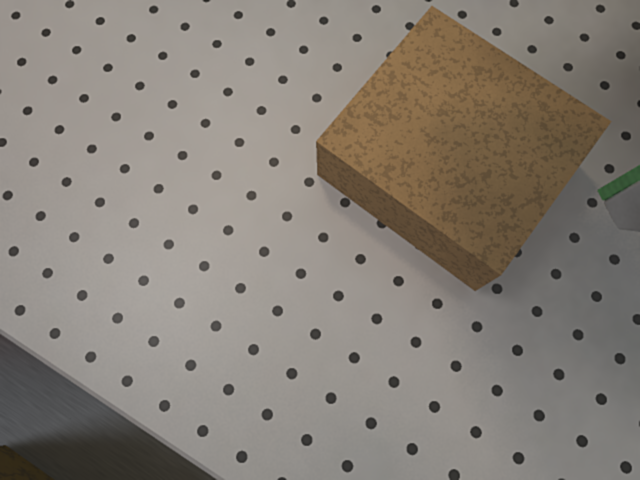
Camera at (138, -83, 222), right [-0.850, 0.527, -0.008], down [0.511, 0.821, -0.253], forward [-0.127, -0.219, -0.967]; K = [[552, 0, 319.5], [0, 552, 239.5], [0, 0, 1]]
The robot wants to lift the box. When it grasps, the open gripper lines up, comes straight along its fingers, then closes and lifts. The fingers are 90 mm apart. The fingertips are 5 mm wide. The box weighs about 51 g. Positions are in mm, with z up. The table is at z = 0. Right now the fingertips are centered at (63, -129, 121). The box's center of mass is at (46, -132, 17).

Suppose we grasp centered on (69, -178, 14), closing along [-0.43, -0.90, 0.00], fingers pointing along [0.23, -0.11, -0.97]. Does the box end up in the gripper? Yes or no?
No

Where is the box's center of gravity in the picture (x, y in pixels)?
(453, 150)
